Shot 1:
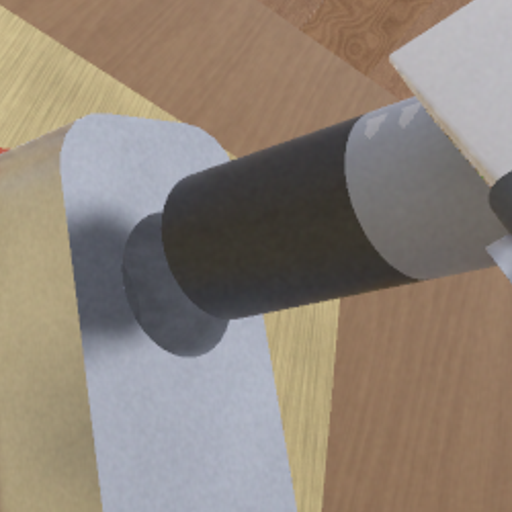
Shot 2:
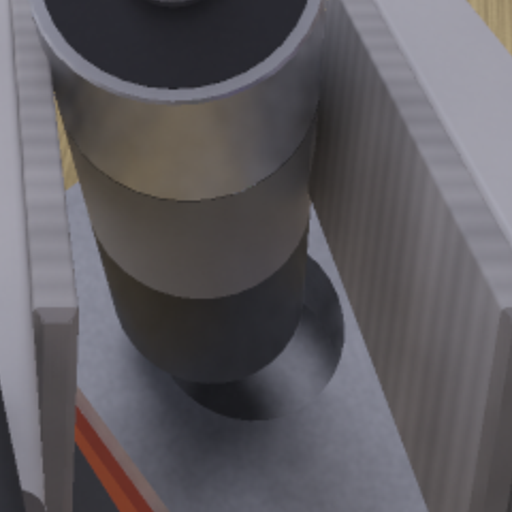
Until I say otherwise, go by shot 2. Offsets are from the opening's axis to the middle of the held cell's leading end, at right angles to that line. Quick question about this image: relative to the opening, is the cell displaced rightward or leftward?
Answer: It's displaced leftward.
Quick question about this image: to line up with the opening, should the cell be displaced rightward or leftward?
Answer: It should be displaced rightward.
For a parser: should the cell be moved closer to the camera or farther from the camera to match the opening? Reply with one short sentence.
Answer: It should be moved closer to the camera.
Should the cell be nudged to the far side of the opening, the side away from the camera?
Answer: No
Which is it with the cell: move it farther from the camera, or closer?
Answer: Move it closer to the camera, 0.8 mm.
